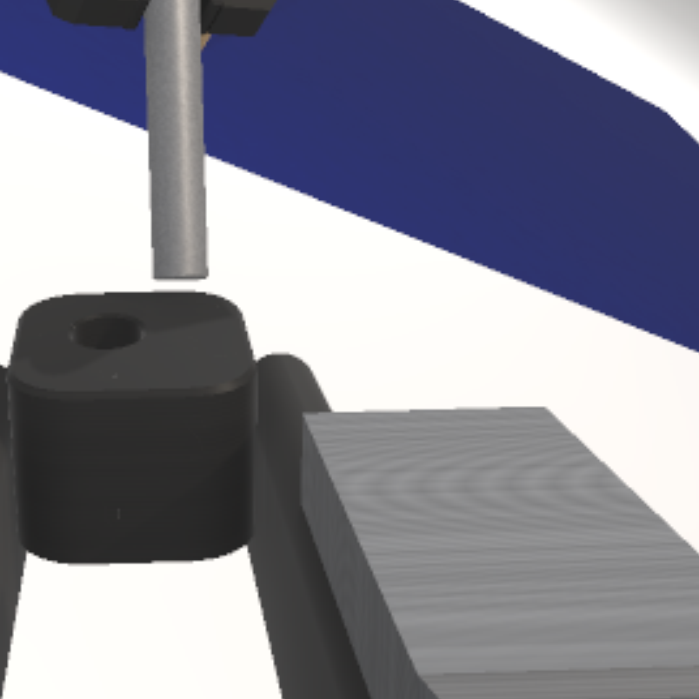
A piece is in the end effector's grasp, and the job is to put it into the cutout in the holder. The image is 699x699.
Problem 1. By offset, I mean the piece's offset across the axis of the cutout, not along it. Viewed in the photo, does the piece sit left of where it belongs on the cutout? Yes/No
No
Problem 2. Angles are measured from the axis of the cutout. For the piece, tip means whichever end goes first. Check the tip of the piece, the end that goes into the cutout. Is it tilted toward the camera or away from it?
Toward the camera
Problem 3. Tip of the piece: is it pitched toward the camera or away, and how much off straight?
Toward, 20°
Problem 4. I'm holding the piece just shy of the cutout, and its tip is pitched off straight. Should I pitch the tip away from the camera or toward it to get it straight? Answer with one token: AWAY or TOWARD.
AWAY
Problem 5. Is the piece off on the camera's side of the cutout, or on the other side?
the other side
